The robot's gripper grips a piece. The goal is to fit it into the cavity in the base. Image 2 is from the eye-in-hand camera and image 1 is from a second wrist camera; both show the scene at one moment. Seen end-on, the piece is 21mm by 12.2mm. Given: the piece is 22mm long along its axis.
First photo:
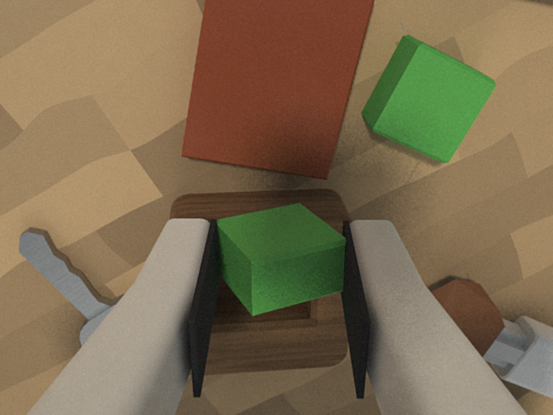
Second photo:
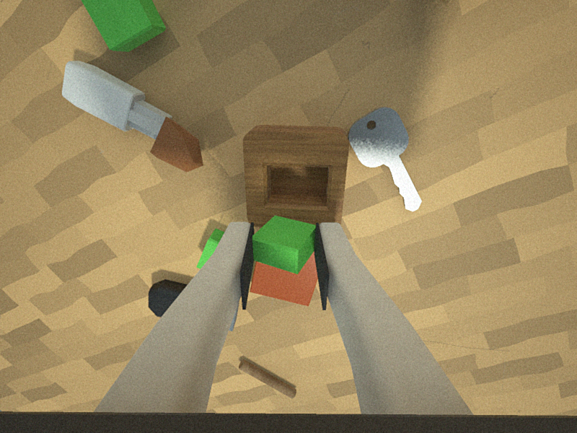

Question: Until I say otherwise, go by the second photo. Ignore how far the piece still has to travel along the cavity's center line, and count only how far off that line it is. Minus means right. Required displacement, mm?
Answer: 3.2 mm

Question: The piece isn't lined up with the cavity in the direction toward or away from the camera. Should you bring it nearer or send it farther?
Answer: Nearer

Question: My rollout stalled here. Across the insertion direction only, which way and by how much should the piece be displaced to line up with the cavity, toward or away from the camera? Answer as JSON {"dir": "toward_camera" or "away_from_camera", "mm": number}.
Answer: {"dir": "toward_camera", "mm": 19.4}

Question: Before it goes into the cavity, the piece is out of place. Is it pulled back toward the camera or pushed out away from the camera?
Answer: Pushed out

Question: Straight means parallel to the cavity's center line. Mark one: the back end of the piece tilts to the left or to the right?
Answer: left

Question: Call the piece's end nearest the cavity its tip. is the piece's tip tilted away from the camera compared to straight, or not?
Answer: no

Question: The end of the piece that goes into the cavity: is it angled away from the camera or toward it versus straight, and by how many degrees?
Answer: Toward the camera, 5°

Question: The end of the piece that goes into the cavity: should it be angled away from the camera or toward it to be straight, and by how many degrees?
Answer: Away from the camera, 5°
